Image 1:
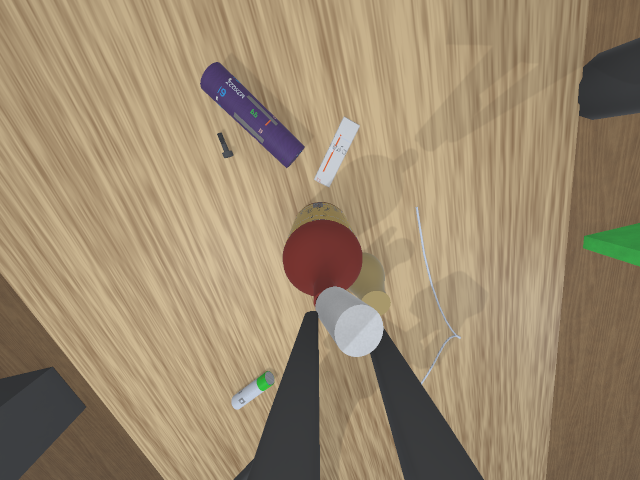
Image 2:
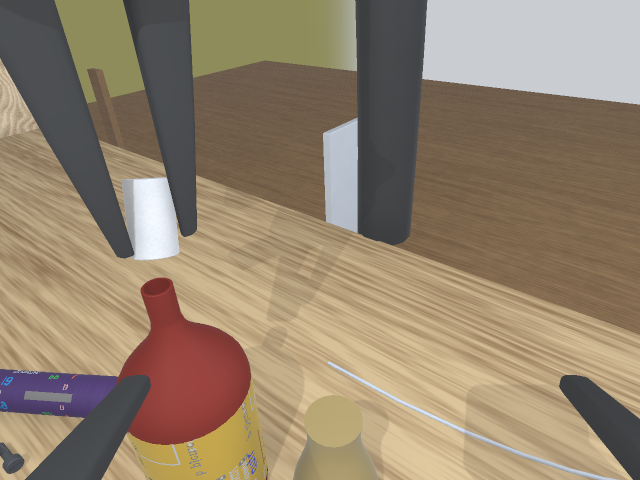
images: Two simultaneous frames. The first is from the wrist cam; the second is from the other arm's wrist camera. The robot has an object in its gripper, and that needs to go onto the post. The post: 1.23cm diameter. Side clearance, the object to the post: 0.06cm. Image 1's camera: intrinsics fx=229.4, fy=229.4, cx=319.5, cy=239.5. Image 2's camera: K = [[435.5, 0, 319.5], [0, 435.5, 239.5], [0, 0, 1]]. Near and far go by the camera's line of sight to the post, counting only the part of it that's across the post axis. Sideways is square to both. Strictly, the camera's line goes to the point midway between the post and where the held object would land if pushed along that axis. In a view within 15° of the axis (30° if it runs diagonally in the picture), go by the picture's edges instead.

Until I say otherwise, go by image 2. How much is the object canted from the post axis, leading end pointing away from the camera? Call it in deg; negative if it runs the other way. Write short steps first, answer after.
If it were straight, the object would be seen about 59° from end-on
It's seen about 79° from end-on
Its tail end leans 79 - 59 = 20° farther from the camera, so its leading end points closer to the camera
Final answer: -20
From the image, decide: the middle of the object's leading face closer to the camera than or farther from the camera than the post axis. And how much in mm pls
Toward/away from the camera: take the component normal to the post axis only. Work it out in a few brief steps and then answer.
Image 2: leading end at (155, 255), post at (156, 286)
Image 1: leading end at (334, 305), post at (325, 301)
Let g be the gap along the axis, d the offset away from image 2's camera, and s the offset to the right in image 2
s ≈ 2.8 mm
In image 2 it looks 11.9 mm out along the axis: 0.82 g + 0.57 d - 0.01 s = 11.9
In image 1 it looks 1.9 mm out along the axis: 0.56 g - 0.81 d + 0.2 s = 1.9
Solving: g = 10.6 mm, d = 5.7 mm
Final answer: farther, 5.7 mm
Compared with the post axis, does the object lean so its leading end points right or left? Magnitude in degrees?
left, 9°
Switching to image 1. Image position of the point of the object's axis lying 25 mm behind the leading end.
(354, 325)
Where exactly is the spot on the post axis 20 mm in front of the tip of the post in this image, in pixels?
(326, 328)
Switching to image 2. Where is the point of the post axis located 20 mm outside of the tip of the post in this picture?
(143, 243)
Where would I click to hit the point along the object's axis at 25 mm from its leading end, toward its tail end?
(148, 191)
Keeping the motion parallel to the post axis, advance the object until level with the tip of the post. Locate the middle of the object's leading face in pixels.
(161, 276)
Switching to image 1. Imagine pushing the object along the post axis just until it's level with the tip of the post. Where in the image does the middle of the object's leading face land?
(332, 293)
